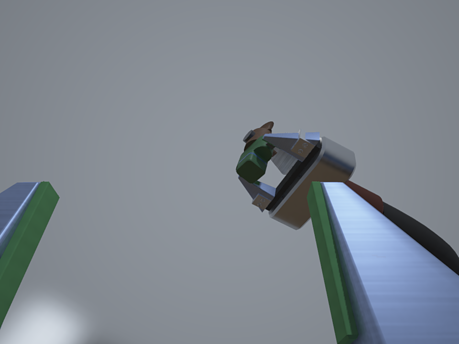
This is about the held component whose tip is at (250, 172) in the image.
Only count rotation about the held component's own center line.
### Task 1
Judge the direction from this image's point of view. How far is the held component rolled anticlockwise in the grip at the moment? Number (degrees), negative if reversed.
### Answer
-13.3
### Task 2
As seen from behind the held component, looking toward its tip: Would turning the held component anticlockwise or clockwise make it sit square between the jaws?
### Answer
clockwise
